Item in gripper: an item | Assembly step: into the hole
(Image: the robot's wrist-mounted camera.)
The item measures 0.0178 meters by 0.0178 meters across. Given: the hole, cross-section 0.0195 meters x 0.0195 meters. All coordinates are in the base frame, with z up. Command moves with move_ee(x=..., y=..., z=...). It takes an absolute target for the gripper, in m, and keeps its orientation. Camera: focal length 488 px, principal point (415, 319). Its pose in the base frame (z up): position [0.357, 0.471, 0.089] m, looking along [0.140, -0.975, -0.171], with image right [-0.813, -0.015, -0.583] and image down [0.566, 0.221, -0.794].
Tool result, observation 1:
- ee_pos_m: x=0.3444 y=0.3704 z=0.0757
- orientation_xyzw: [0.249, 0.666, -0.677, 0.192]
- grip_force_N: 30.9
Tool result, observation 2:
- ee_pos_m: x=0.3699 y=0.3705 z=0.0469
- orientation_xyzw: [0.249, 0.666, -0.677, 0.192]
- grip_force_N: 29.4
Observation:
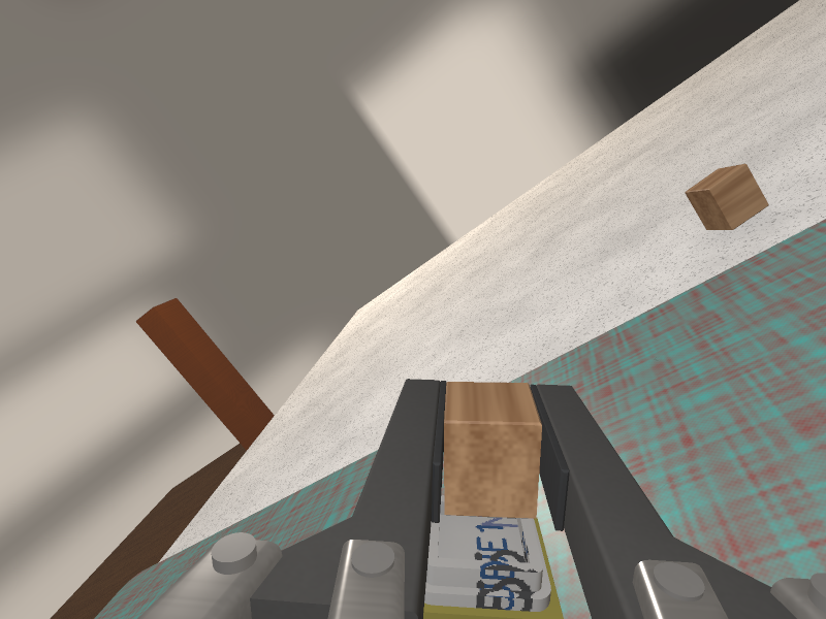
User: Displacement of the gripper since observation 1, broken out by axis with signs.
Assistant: x=0.0255 y=0.0001 z=-0.0288
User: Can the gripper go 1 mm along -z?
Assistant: move_ee(x=0.3699, y=0.3705, z=0.0459)
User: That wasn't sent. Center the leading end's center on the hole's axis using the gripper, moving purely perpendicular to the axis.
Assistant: move_ee(x=0.3697, y=0.3641, z=0.0471)
